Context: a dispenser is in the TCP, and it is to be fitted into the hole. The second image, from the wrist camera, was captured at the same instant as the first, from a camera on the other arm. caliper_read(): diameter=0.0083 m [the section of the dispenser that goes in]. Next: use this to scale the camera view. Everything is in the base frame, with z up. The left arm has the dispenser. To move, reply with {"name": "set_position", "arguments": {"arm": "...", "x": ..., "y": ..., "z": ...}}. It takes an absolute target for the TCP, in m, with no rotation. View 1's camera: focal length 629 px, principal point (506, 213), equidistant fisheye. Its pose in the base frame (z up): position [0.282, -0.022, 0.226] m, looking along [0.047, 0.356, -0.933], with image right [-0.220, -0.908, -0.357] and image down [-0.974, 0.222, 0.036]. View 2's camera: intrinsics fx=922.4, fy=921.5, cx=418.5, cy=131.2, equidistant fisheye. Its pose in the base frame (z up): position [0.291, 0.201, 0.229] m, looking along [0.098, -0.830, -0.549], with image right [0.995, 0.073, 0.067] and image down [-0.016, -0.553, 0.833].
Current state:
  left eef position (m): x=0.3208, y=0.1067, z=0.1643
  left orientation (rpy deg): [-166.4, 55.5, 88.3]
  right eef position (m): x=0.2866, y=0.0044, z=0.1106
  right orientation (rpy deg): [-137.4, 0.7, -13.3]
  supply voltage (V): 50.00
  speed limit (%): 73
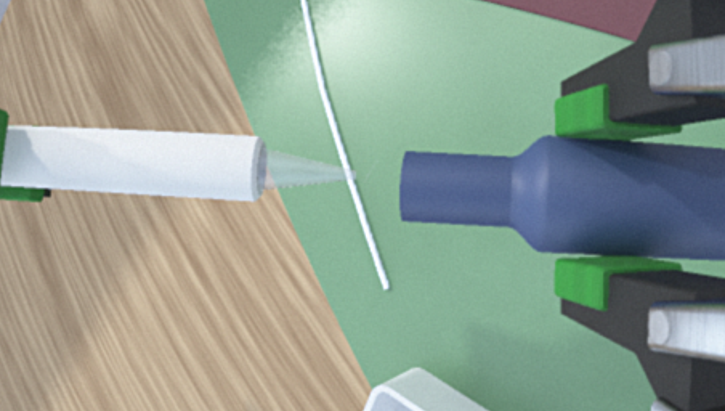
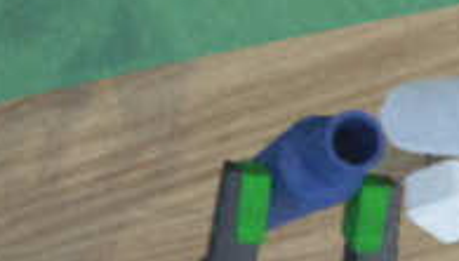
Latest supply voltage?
50.00 V
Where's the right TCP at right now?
x=0.2866, y=0.0044, z=0.1106
